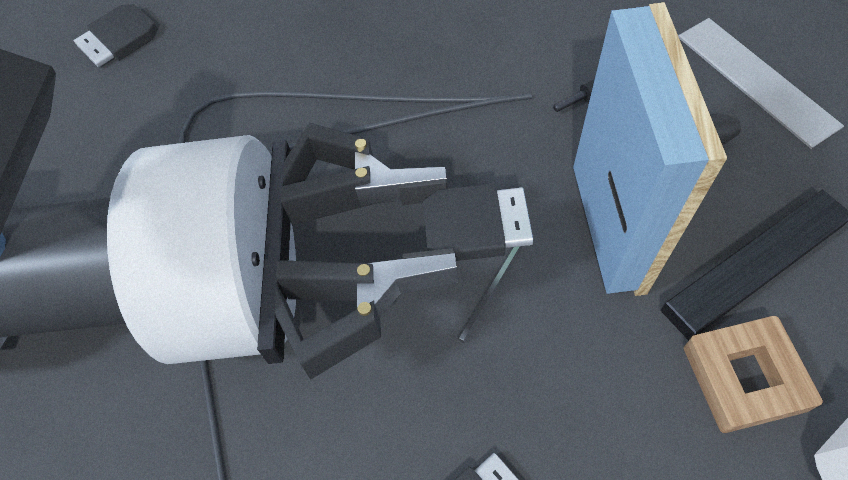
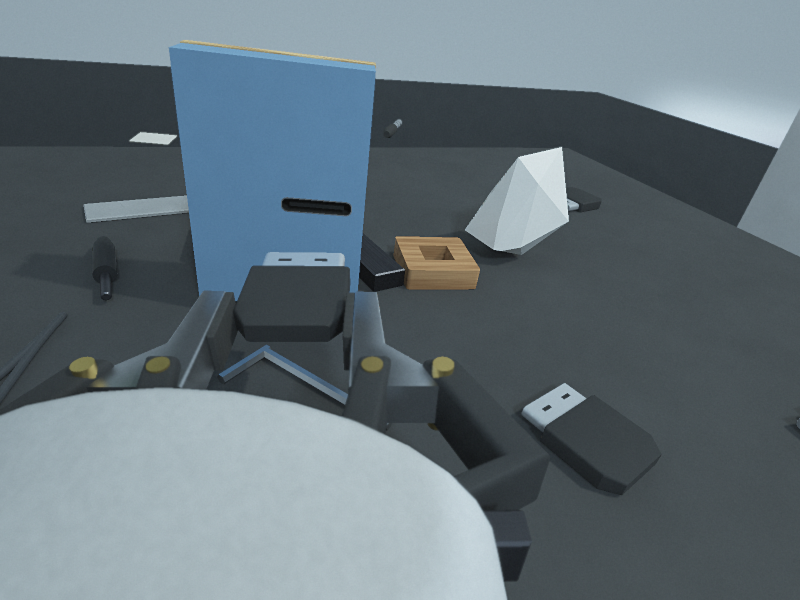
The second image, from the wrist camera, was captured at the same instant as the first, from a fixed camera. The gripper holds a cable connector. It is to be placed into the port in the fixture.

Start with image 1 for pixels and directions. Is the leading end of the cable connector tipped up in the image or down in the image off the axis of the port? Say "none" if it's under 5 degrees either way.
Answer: none
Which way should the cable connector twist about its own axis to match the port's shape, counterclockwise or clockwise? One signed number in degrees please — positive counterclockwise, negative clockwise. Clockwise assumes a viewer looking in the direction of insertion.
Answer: -5
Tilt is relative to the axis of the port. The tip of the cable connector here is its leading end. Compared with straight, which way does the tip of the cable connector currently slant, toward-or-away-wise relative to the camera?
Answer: Toward the camera
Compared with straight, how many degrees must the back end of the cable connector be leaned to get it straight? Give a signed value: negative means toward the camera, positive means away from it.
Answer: -3°
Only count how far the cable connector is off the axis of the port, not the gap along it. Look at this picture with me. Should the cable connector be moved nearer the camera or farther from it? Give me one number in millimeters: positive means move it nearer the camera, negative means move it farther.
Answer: +4.3 mm
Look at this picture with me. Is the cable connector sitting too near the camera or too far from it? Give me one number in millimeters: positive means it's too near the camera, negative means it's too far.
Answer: -4.3 mm
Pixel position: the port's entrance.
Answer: [617, 201]
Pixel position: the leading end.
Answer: [527, 215]
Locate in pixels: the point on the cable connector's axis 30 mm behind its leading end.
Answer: [448, 224]
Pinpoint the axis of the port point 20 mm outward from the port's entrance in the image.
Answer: [563, 208]
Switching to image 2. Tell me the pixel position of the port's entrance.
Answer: [316, 206]
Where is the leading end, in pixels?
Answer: [305, 258]
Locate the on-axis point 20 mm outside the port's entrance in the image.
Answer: [312, 229]
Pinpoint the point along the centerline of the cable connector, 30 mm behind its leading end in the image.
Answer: [292, 313]
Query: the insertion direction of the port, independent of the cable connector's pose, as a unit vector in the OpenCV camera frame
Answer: [-0.07, -0.54, 0.84]
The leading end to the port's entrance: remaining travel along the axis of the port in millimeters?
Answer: 32.7 mm
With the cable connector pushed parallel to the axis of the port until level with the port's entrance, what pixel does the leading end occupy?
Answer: [313, 217]
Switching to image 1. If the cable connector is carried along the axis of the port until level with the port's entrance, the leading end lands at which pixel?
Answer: [614, 204]
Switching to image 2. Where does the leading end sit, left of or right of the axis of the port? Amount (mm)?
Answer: left, 0.6 mm
